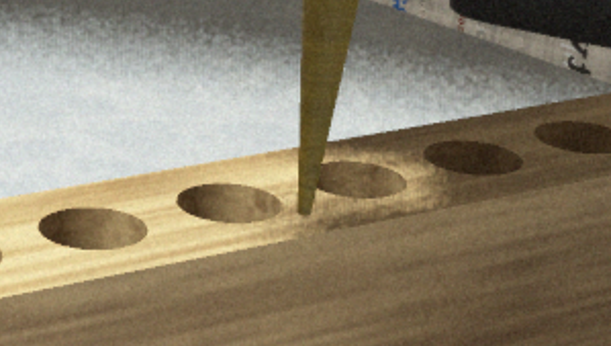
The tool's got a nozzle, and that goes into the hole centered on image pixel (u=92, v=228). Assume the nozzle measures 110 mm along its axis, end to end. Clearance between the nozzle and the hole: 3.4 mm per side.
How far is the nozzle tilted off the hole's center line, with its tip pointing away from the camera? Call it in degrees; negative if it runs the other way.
2.0
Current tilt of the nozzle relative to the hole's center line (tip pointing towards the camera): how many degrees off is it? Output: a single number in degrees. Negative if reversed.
-2.0
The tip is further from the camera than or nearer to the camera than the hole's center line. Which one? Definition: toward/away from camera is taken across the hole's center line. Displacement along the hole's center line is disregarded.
Nearer
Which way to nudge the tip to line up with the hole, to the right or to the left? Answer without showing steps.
Left
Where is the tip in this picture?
(304, 212)
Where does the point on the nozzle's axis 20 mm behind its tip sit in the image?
(319, 86)
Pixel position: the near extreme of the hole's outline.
(88, 249)
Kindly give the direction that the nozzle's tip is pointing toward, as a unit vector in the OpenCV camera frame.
[-0.06, 0.89, 0.45]
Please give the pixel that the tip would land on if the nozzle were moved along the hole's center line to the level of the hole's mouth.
(300, 251)
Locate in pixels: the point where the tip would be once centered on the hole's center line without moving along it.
(94, 189)
